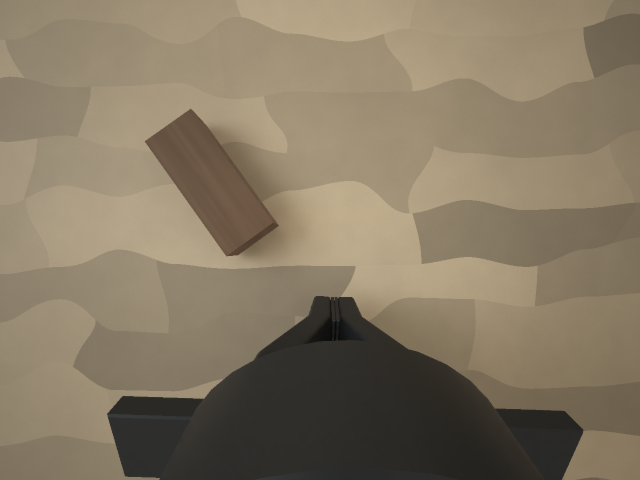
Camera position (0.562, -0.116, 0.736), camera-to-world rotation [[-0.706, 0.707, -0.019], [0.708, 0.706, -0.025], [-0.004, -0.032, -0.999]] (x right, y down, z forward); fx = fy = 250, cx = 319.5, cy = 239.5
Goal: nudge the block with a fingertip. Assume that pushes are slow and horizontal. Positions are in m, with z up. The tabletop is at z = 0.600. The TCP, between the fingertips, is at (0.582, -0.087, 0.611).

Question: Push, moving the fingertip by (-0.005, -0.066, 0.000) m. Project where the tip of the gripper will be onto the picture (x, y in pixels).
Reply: (247, 217)

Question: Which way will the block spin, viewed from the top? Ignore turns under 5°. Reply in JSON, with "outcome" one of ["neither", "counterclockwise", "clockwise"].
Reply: {"outcome": "neither"}
